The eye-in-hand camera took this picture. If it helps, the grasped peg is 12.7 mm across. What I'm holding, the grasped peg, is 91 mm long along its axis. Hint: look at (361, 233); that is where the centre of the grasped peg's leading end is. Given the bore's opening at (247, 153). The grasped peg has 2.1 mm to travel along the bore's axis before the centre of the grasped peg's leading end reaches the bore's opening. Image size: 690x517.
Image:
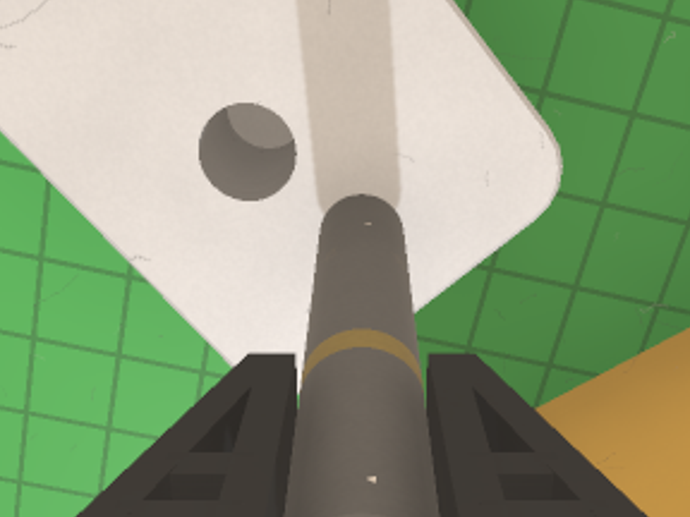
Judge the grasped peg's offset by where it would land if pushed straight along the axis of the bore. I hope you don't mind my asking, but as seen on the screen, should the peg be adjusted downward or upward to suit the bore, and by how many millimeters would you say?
Upward, 11.6 mm
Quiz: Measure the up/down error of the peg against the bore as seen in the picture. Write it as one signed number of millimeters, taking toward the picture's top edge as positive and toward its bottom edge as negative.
-11.6 mm
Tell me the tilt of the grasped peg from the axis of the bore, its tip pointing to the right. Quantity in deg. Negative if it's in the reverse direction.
0
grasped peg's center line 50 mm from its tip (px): (361, 367)
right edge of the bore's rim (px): (296, 153)
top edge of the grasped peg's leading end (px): (361, 200)
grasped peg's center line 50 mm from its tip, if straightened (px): (361, 368)
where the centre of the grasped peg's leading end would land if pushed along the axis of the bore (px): (361, 229)
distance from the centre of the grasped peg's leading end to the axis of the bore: 20.5 mm
